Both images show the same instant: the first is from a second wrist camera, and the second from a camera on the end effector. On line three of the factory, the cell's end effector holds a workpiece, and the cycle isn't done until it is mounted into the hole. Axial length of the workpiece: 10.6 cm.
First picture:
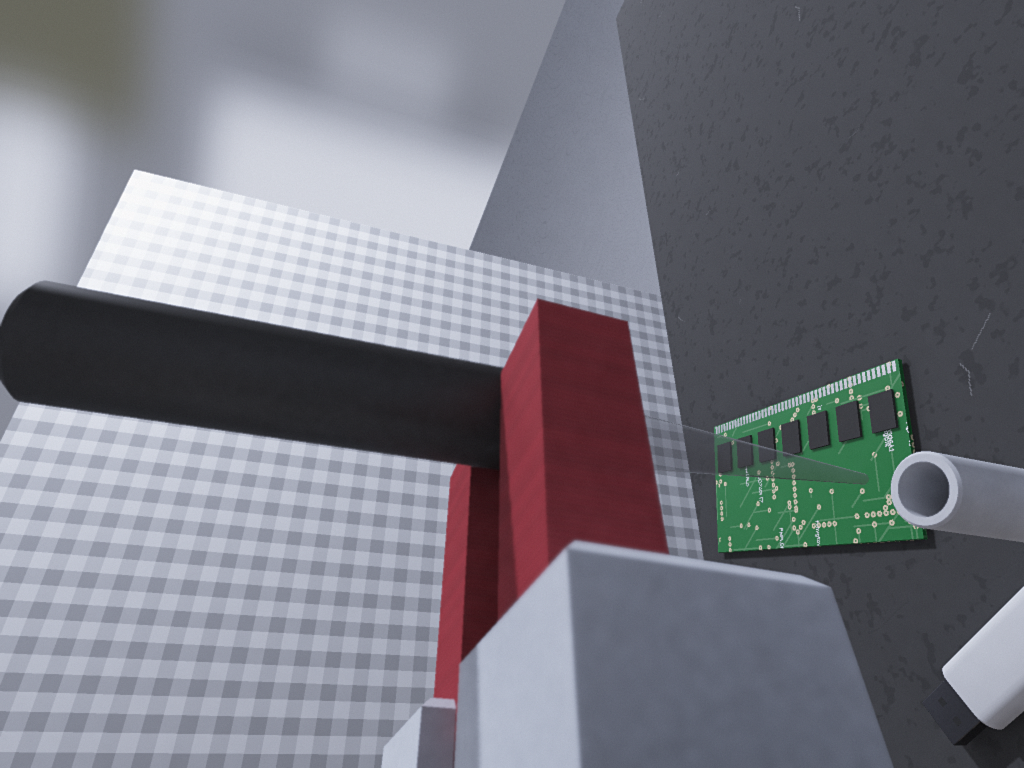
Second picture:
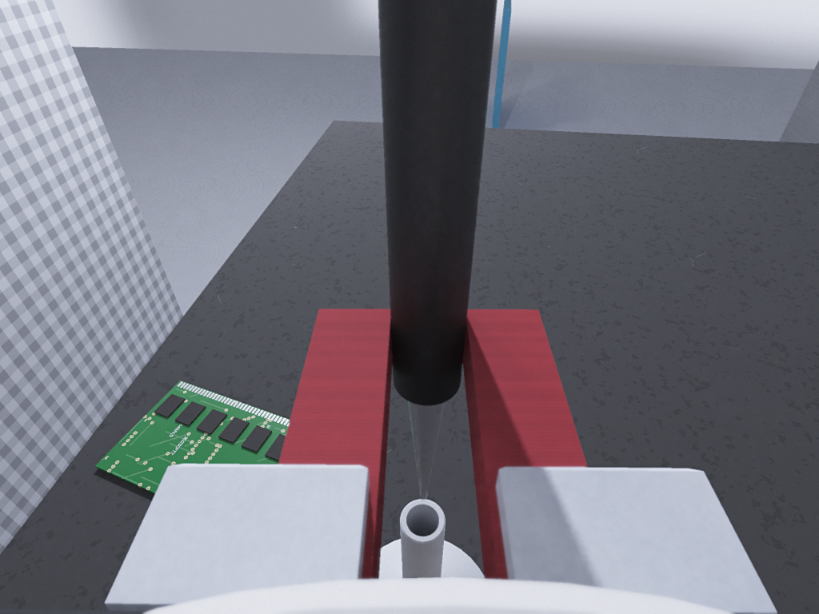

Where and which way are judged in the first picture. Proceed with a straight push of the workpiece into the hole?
Yes. It's lined up and straight, so push it straight in.

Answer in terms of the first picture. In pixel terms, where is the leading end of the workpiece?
[864, 479]

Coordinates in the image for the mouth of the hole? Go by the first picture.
[922, 489]

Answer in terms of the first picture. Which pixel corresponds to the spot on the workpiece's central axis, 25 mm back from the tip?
[719, 455]

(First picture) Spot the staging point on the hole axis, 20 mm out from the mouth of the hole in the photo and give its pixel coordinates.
[816, 471]

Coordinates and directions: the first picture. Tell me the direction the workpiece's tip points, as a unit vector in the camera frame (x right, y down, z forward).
[0.95, 0.17, 0.27]

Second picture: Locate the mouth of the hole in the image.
[422, 519]

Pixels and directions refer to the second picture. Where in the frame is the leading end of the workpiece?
[423, 497]

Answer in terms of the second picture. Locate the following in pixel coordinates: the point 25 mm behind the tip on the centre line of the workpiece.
[425, 436]

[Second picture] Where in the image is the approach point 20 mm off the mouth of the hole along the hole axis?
[423, 478]

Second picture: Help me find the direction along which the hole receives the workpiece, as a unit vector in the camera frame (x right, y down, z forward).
[0.01, 0.76, 0.65]

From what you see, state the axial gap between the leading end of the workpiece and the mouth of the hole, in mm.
11.4

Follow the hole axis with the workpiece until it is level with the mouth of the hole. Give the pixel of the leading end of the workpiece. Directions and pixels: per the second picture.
[423, 519]

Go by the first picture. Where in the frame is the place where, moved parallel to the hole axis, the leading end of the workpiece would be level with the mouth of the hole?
[923, 488]

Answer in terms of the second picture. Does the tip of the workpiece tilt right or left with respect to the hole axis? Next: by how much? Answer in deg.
0°

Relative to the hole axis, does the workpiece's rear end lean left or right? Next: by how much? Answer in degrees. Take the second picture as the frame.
0°
